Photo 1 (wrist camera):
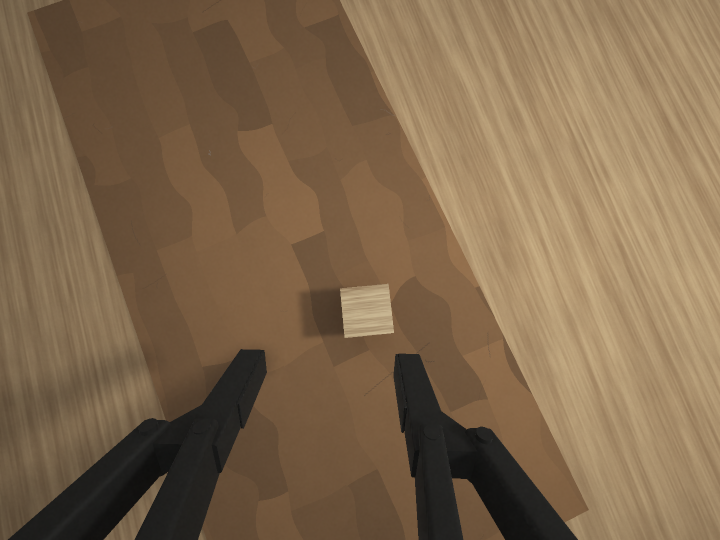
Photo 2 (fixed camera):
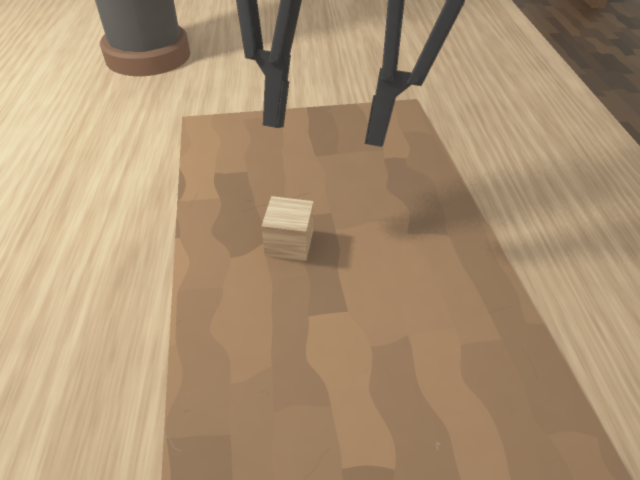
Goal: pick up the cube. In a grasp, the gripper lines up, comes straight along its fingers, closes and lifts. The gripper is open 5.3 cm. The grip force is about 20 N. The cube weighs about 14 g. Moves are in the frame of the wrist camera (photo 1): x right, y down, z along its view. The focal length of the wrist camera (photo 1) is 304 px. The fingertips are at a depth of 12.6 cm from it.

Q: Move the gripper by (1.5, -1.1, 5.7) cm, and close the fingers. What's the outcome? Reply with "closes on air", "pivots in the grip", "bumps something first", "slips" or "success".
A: success

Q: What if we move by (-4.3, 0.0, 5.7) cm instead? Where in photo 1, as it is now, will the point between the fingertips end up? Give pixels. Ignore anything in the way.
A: (268, 334)

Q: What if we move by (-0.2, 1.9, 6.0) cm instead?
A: (336, 364)

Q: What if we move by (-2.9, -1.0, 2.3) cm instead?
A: (275, 327)

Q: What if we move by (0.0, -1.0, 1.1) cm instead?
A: (332, 332)

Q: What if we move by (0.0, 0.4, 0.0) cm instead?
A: (330, 372)

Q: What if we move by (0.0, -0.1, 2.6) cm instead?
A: (335, 346)

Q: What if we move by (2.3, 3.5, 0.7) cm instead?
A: (385, 438)

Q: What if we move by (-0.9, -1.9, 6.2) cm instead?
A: (324, 302)
